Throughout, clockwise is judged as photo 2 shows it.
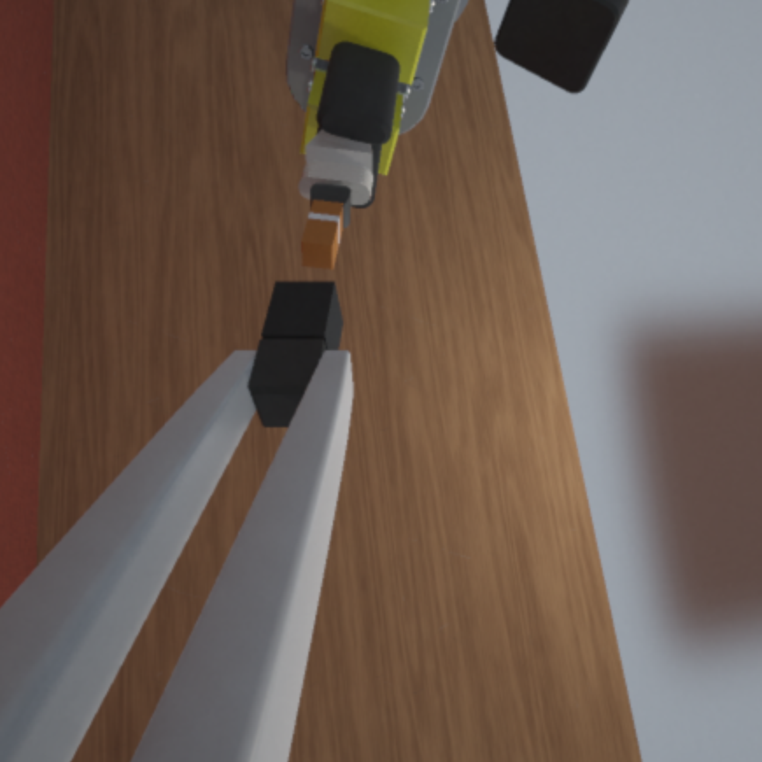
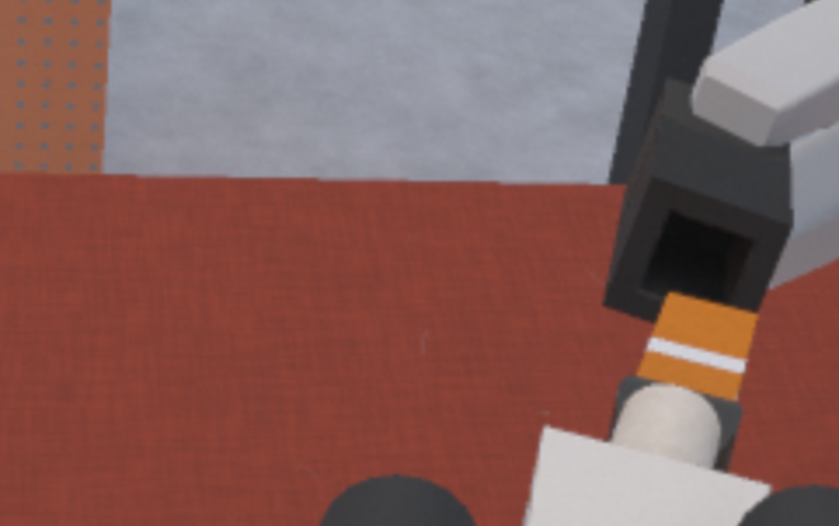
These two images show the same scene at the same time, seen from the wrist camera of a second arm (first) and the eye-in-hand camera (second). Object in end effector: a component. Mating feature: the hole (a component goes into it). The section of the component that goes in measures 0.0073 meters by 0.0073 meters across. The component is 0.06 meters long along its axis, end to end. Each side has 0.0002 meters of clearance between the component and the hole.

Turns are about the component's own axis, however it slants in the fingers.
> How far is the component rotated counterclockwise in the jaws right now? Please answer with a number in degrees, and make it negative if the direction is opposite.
-10

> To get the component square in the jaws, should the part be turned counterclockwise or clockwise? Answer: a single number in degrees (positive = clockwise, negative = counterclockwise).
-10
